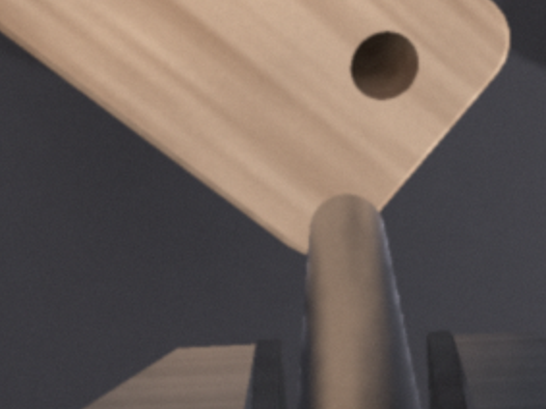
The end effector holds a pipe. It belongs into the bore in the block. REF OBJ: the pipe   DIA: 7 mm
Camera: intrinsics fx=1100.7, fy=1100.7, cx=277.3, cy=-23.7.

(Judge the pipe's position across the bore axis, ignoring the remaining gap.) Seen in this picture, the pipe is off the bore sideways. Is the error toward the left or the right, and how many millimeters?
Toward the left, 10.4 mm
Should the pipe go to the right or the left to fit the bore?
It should go to the right.
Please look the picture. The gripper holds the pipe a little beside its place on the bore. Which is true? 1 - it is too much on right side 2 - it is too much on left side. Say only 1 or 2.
2
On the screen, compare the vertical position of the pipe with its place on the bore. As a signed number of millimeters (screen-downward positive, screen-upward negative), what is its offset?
+9.3 mm
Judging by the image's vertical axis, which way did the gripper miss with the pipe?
Down
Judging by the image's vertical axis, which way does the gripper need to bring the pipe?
Up
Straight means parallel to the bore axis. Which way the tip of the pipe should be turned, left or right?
It should be turned to the left.
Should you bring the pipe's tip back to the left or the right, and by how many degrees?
The left, 15°
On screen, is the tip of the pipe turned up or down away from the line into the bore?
down
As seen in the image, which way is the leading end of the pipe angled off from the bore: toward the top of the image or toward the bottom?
bottom
